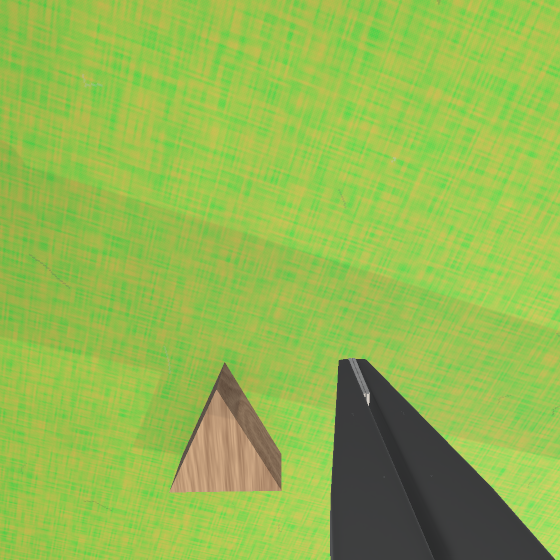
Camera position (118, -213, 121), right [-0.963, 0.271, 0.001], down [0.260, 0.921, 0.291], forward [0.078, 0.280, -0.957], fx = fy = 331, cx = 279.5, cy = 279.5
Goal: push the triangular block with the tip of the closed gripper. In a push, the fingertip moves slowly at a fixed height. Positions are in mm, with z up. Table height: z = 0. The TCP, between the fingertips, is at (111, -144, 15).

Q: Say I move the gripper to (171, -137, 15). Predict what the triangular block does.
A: It slides, and turns counterclockwise by about 35° (seen from above).
